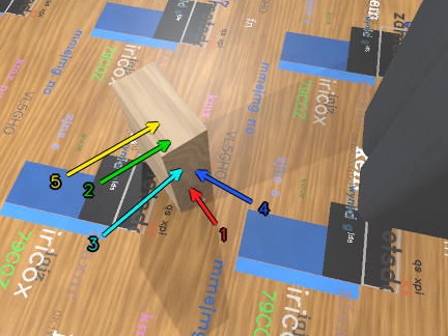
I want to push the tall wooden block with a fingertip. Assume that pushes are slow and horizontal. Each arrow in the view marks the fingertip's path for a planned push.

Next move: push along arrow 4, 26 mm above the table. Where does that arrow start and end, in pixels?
From (250, 201) to (197, 172)

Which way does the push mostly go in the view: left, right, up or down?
left

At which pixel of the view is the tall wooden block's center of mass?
(168, 145)

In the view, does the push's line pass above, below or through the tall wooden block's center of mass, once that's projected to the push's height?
Through it

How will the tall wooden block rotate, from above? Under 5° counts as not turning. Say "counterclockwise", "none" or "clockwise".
none
